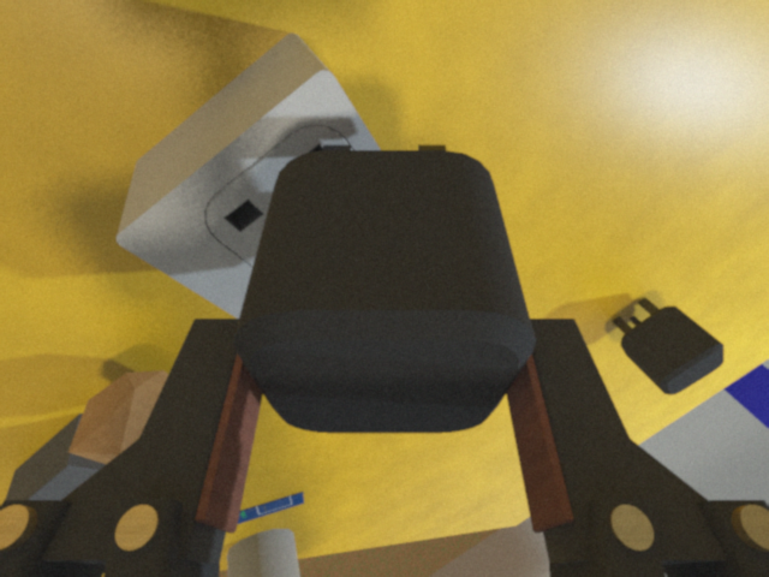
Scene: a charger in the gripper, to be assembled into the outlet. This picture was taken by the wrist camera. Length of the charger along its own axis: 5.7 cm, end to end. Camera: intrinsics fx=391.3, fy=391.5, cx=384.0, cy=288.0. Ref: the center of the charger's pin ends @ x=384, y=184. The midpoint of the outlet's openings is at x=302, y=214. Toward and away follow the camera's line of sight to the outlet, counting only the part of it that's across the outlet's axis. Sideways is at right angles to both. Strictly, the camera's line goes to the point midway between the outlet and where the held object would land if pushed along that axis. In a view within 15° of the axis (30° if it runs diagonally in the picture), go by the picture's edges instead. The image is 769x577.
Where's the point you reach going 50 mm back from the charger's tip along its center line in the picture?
x=384, y=362
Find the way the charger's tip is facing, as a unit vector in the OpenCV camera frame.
[0.00, -0.80, 0.60]
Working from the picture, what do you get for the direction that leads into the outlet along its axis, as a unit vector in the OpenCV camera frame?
[-0.33, -0.64, 0.69]
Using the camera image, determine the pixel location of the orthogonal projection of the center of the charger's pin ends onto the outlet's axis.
x=305, y=223
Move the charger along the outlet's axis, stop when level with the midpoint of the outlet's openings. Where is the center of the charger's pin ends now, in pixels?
x=378, y=176
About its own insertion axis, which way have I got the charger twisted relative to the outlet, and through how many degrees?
Clockwise, through 29 degrees.
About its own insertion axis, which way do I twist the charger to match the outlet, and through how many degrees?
Counterclockwise, through 29 degrees.
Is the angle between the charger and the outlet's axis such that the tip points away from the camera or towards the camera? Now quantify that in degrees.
towards, 3°
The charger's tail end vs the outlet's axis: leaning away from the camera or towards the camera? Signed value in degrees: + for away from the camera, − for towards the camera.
3
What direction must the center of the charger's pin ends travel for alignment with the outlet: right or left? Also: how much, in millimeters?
left, 23 mm
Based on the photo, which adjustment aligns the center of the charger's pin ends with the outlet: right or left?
left
